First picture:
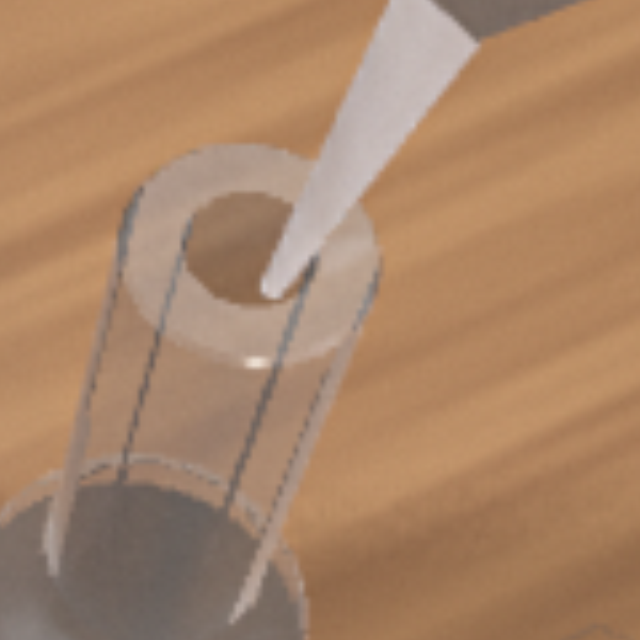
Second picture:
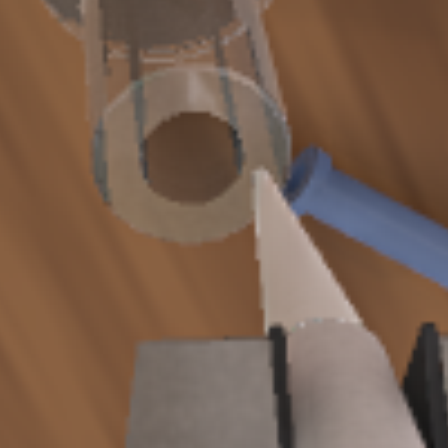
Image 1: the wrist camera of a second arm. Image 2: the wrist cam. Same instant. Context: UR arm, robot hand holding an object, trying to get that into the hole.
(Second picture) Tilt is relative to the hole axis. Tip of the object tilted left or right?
Left
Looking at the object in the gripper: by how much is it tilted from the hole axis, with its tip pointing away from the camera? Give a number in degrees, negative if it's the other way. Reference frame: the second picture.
8
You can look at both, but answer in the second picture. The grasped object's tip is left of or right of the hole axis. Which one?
right
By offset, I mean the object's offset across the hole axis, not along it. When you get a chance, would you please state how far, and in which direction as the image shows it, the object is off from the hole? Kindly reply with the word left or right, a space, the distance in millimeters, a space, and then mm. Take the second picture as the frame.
right 4.4 mm
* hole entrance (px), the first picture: x=250, y=248
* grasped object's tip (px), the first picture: x=272, y=288
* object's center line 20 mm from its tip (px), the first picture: x=423, y=39
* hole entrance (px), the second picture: x=191, y=158
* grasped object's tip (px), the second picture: x=260, y=177
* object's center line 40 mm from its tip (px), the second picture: x=343, y=423
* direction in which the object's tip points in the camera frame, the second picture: [-0.02, -0.32, 0.95]
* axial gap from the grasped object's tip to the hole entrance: 3.1 mm
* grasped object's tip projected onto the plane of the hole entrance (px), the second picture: x=256, y=156
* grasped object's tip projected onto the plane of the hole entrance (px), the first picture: x=261, y=321
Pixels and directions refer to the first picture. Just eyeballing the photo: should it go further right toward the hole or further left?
It should go further left.
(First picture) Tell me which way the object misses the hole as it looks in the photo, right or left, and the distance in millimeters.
Right, 1.7 millimeters
